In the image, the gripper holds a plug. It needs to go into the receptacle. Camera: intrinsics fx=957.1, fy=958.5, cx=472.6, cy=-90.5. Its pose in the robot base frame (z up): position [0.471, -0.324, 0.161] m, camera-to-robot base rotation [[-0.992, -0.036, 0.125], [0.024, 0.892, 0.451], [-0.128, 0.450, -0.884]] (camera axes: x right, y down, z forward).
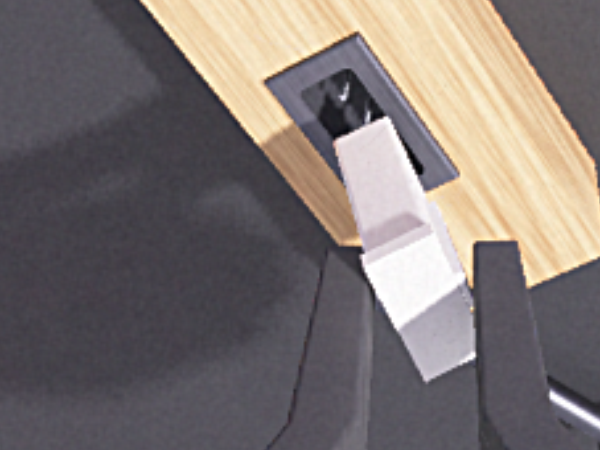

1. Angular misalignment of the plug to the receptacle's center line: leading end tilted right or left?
Left
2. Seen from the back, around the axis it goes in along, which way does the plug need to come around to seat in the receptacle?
Counterclockwise
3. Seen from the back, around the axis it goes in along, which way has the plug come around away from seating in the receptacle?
Clockwise
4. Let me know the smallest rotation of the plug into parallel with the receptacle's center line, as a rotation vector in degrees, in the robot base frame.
[1, 18, 1]
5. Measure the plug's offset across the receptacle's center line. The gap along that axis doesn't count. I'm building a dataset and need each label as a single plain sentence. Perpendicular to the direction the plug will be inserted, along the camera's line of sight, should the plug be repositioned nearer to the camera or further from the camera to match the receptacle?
It should be repositioned nearer to the camera.
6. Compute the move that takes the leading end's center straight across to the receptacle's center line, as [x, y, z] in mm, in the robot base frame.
[3.5, -4.5, 0.1]
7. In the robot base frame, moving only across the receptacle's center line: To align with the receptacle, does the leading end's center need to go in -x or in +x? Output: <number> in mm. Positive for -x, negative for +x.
-3.5
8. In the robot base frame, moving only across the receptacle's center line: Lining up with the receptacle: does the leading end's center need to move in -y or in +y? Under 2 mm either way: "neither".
-y
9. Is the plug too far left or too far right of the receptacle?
right
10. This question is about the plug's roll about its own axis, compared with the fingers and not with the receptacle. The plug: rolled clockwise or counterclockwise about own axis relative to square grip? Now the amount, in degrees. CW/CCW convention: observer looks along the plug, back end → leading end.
18° counterclockwise
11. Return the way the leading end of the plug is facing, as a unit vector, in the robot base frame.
[0.41, 0.04, -0.91]
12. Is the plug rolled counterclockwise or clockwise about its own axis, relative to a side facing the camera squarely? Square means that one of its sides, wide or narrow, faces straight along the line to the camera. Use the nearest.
Counterclockwise
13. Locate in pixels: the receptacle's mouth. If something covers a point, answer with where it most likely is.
[363, 132]
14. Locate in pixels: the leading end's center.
[385, 179]
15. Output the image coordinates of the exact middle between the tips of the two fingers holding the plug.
[423, 270]
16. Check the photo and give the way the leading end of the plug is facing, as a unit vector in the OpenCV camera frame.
[-0.29, -0.39, 0.87]
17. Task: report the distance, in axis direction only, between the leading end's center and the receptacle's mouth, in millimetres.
5.1
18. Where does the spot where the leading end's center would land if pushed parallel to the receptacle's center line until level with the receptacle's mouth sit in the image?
[388, 157]
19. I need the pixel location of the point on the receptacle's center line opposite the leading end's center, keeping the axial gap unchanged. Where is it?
[359, 154]
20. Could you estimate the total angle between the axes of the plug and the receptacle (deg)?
18
